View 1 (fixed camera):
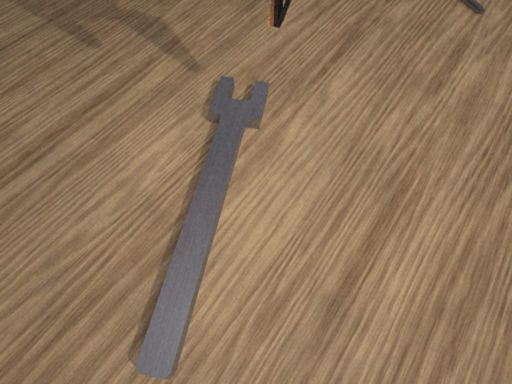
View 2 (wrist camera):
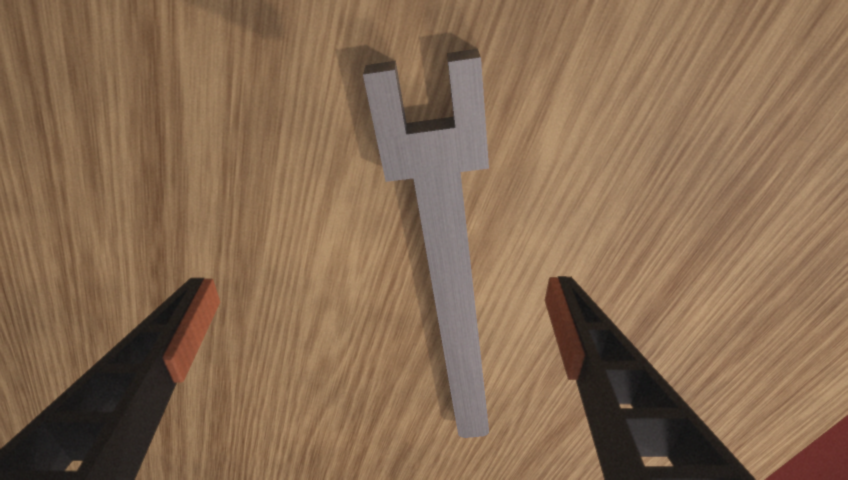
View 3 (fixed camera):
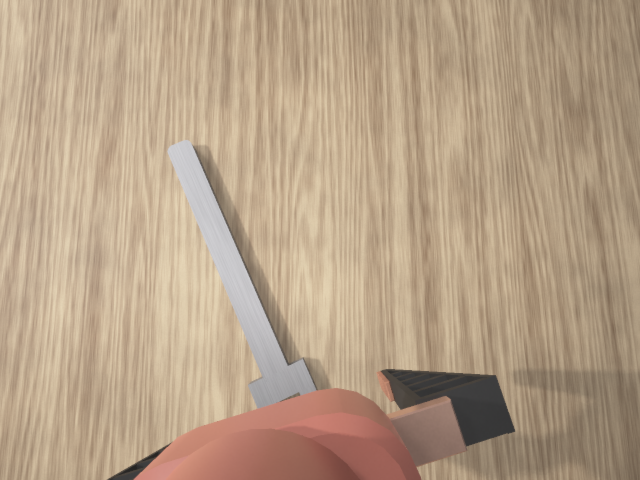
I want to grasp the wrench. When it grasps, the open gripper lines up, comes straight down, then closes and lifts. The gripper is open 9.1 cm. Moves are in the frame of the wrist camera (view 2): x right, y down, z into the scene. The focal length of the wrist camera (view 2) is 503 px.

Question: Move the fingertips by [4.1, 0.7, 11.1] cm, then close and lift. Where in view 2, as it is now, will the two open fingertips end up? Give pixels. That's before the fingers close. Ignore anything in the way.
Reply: [392, 281] and [574, 280]

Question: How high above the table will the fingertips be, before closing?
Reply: 0.8 cm

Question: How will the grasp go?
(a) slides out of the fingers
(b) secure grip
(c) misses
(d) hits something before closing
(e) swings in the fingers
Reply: b

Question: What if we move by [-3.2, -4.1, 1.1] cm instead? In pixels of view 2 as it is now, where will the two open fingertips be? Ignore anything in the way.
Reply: [123, 147] and [429, 147]

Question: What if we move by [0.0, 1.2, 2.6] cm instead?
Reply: [250, 318] and [526, 317]
